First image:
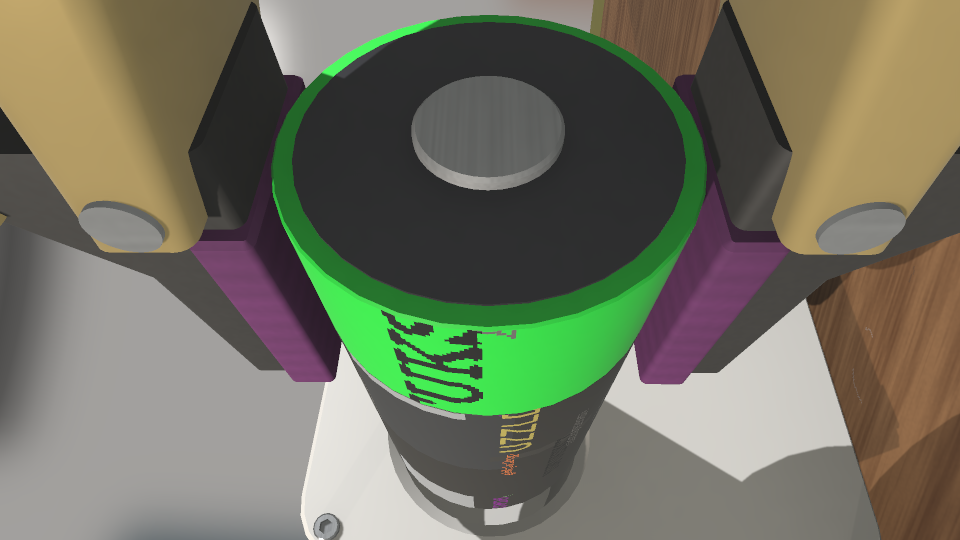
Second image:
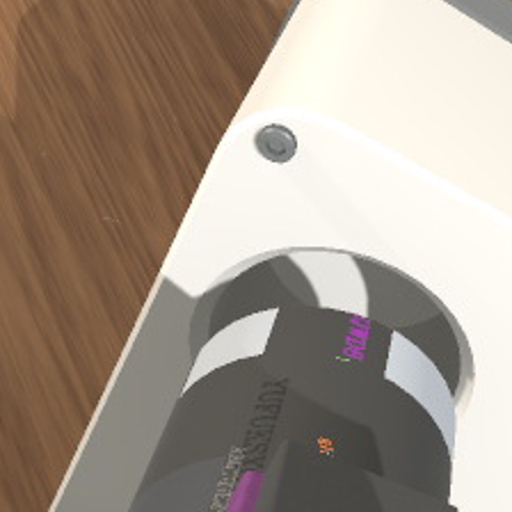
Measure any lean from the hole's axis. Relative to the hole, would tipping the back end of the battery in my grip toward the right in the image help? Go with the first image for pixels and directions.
Yes
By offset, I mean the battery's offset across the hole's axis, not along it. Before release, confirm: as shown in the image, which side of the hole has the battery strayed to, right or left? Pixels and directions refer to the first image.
Left
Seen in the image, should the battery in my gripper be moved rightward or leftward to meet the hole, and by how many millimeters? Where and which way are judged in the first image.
Rightward, 1.1 mm
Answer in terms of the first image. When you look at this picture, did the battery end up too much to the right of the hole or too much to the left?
left
